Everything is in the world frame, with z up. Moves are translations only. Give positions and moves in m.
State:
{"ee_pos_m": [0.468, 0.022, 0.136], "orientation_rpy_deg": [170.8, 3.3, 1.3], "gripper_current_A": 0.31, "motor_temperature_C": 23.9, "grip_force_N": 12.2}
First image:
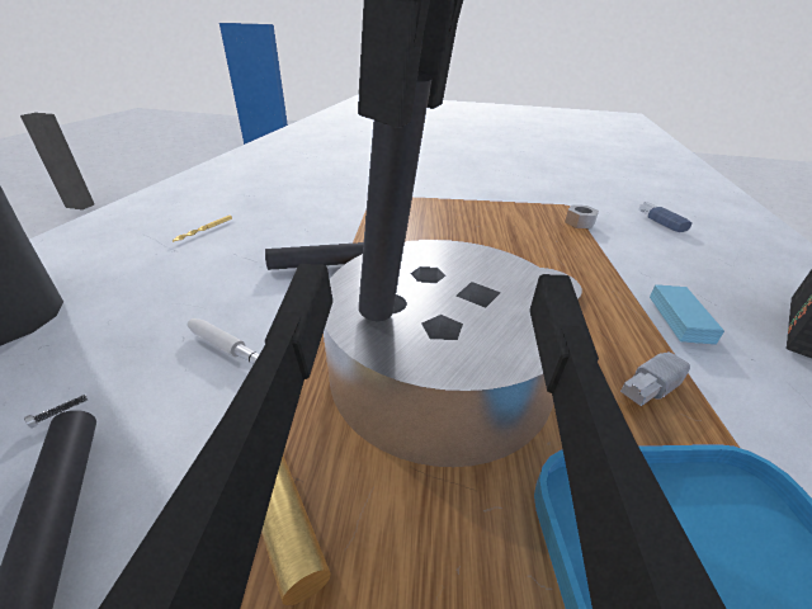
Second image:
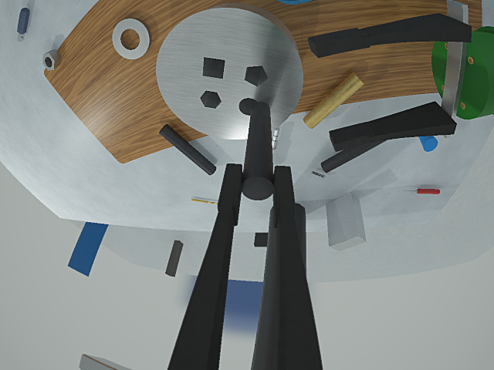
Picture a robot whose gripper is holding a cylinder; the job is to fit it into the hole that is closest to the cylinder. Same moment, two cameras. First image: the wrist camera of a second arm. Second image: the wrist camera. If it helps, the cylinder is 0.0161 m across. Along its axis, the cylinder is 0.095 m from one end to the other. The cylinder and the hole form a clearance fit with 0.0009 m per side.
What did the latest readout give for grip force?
12.2 N

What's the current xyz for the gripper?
[0.468, 0.022, 0.136]
